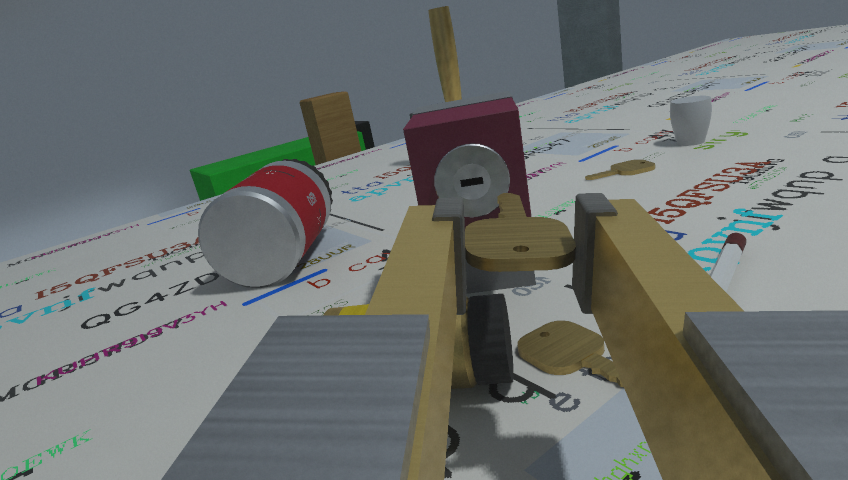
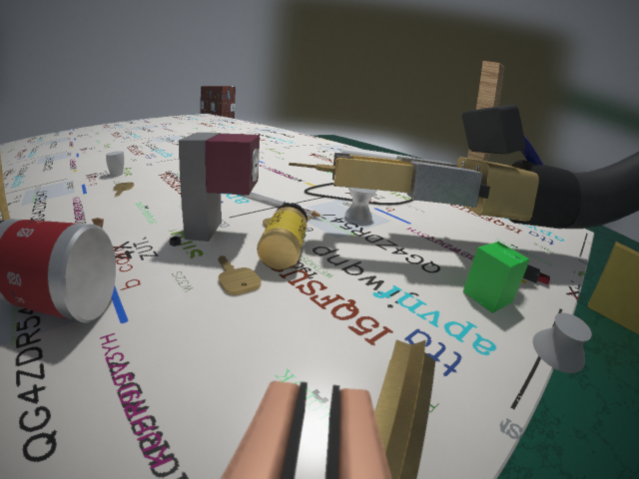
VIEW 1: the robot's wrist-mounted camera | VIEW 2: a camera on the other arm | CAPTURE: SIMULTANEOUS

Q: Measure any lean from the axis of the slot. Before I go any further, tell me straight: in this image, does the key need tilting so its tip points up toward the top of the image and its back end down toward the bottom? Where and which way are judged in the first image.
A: No
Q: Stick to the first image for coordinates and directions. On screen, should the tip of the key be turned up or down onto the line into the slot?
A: down
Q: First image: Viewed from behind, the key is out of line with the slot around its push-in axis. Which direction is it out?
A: Clockwise
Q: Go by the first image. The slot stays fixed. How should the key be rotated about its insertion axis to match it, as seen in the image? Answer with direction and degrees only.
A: counterclockwise 7 degrees
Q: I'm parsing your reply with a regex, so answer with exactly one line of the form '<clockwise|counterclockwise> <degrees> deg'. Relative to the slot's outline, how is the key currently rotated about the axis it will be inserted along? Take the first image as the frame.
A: clockwise 7 deg
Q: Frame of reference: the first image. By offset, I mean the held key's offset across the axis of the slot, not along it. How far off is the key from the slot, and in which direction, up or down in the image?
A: 2.6 mm up
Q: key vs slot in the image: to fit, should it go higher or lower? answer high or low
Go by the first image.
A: low
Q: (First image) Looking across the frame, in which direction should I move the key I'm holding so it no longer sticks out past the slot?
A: To the left.
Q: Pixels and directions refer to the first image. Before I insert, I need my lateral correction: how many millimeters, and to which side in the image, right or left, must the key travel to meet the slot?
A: 11.2 mm, left
